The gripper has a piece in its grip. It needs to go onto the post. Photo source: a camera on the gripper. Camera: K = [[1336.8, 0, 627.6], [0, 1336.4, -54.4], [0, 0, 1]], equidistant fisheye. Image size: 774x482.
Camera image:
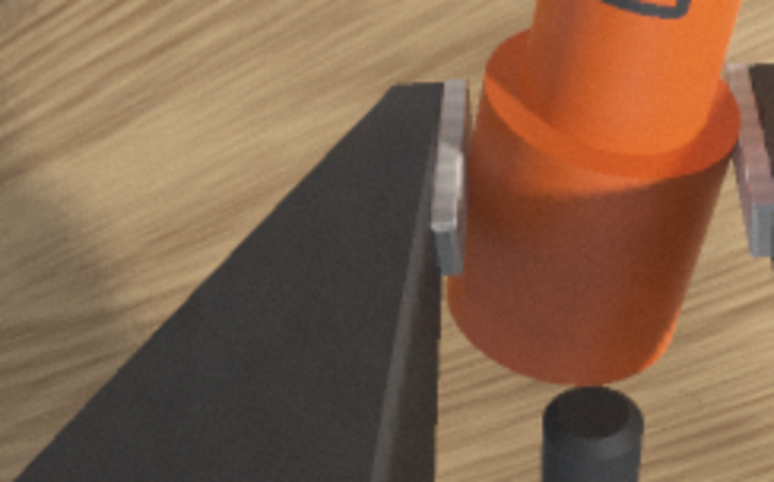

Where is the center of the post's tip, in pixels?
(593, 412)
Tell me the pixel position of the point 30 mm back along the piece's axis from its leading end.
(630, 32)
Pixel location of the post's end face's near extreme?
(592, 438)
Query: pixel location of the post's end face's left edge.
(557, 410)
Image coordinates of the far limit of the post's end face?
(594, 386)
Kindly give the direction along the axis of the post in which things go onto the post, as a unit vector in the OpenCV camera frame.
[-0.06, 0.87, 0.48]
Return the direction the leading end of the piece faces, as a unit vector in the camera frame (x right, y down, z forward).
[-0.21, 0.86, 0.47]
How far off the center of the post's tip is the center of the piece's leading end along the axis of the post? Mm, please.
12.7 mm
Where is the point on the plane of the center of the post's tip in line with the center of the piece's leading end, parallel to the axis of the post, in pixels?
(557, 393)
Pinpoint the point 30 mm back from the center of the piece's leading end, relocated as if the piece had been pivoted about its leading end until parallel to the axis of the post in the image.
(570, 26)
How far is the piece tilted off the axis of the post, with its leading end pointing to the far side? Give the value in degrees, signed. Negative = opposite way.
0
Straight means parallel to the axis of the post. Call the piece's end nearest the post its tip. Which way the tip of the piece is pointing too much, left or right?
It points too much to the left.
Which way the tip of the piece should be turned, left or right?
It should be turned to the right.
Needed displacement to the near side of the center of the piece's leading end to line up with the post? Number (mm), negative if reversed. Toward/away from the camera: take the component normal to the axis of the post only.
2.3
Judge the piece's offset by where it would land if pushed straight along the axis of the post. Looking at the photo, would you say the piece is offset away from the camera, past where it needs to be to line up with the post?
Yes
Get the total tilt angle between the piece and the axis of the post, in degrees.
9 degrees
